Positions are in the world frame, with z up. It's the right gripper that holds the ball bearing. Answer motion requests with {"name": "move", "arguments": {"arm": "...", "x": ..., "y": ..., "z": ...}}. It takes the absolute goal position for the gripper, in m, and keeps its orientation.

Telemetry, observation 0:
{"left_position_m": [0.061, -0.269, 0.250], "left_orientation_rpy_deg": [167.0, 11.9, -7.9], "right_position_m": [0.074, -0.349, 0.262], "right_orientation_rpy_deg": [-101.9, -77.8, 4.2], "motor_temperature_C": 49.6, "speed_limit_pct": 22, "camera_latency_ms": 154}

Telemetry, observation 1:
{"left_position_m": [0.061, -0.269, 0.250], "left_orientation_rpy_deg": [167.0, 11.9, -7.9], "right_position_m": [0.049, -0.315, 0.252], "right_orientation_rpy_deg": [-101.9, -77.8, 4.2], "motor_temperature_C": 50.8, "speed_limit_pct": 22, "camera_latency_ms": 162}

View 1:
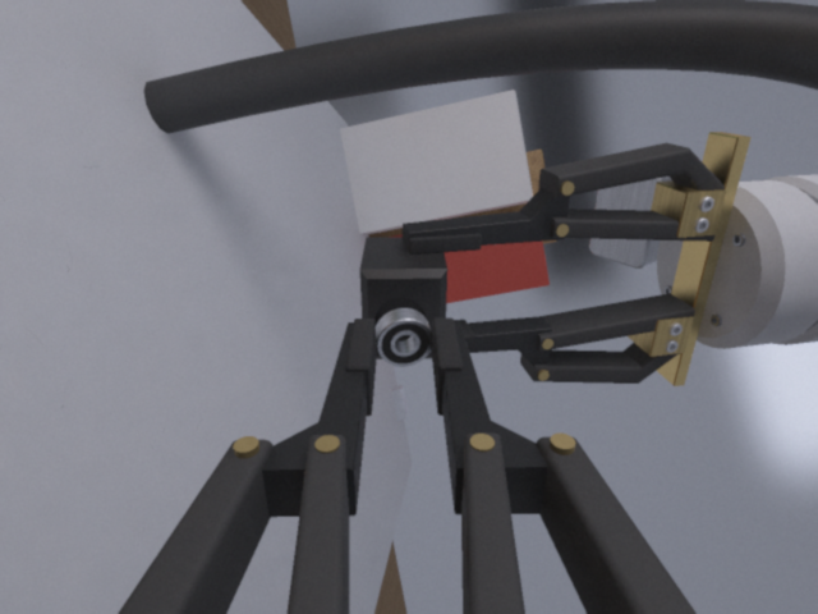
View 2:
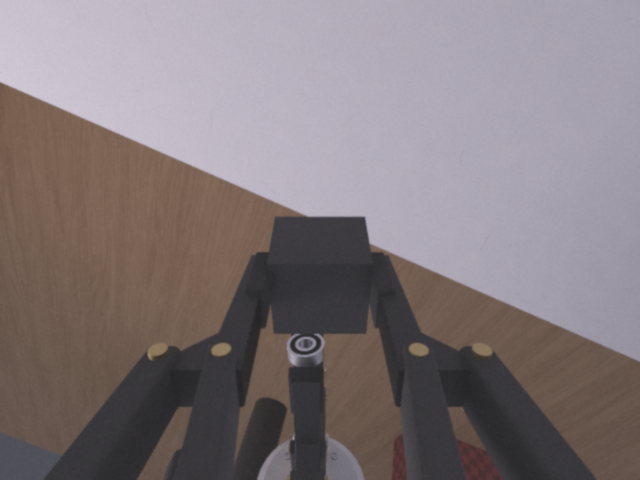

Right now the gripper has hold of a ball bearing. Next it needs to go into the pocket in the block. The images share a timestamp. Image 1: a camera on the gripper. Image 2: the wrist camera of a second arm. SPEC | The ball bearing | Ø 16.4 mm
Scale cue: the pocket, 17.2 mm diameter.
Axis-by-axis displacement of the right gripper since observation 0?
[-0.025, 0.034, -0.010]
